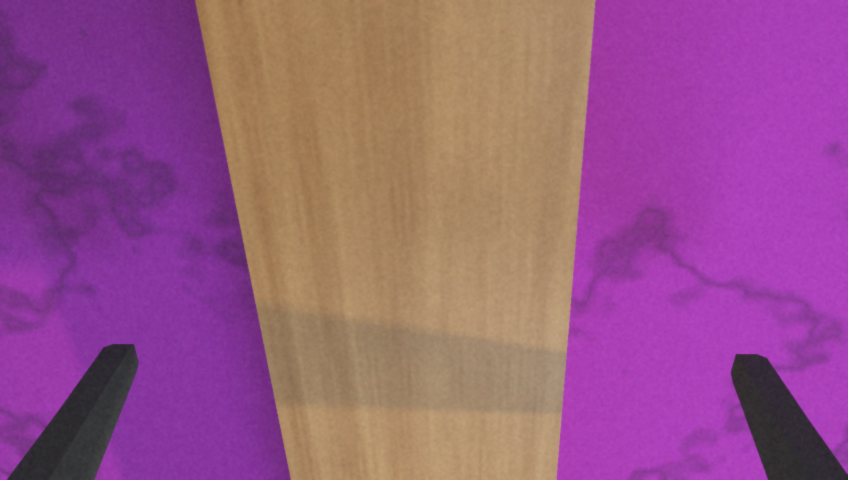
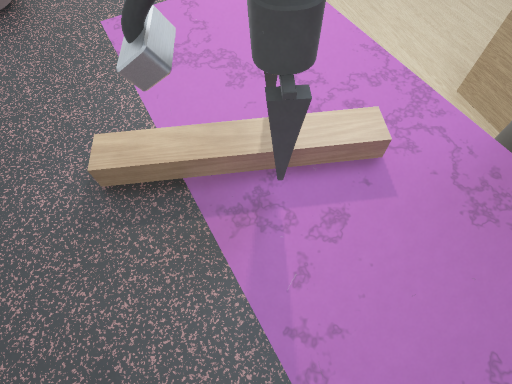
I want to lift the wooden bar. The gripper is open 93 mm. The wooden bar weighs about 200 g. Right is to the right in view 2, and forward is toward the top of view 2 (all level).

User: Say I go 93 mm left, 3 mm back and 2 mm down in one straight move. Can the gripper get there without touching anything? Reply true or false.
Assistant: true
